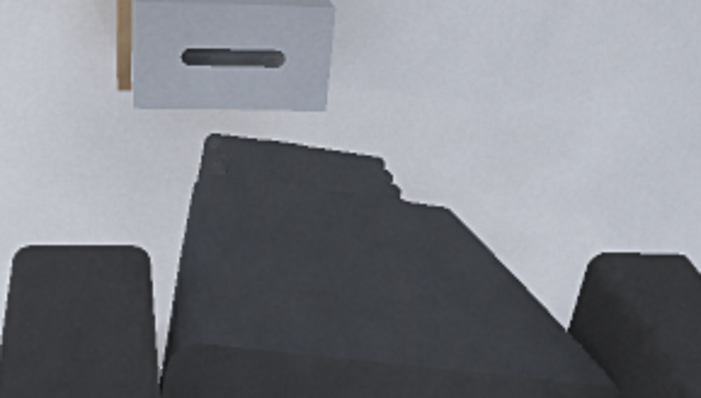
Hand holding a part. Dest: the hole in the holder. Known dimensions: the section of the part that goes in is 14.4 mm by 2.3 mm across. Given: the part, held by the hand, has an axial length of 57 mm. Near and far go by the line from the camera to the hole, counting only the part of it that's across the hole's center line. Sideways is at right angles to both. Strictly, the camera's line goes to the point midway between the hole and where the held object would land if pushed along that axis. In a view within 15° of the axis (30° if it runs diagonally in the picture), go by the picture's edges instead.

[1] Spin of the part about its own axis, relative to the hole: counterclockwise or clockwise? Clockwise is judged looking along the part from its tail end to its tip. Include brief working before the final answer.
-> Across its tip, its midline runs from x=258, y=142 to x=305, y=148
Matched to the hole, that would run from x=258, y=144 to x=305, y=145
So it's rolled about 7° clockwise
Answer: Clockwise

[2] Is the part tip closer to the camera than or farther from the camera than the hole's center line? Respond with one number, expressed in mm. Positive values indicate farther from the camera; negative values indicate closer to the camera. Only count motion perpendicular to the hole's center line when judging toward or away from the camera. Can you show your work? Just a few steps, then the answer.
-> Tip at x=282, y=145, hole at x=233, y=57
Gap along the axis ≈ 21.4 mm
Pushed straight in, it lands at x=258, y=85
Its miss has a component of 34.6 px farther from the camera
Scale that way ≈ 6.66 px/mm
Offset = 34.6 / 6.66 = 5.2 mm
Answer: 5.2

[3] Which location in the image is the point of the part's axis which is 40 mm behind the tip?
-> x=350, y=326

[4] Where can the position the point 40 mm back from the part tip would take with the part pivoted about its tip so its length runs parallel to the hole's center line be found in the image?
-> x=350, y=326
